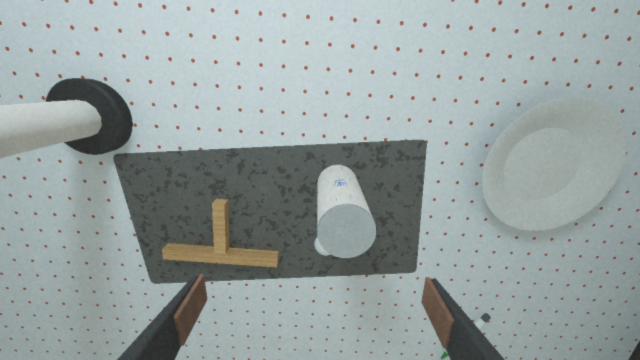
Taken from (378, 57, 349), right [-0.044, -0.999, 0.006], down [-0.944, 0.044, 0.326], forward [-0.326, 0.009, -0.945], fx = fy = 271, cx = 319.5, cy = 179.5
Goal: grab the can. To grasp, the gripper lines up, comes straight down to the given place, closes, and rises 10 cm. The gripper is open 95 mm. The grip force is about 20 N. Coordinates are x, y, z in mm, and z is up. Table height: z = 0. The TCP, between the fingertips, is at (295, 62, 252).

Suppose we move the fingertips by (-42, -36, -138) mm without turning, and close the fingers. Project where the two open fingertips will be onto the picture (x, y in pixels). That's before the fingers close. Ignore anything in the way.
(307, 220) and (405, 222)

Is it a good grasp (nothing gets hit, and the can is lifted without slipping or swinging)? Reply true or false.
true

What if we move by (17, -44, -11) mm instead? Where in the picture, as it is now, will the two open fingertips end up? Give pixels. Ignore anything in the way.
(306, 236) and (514, 239)

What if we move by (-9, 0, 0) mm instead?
(209, 303) and (420, 305)

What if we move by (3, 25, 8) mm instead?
(137, 295) and (370, 298)

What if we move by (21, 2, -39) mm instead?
(223, 206) and (396, 209)

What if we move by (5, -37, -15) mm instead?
(292, 253) and (489, 256)

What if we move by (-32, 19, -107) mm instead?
(239, 229) and (351, 231)

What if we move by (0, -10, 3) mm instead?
(228, 290) and (449, 293)
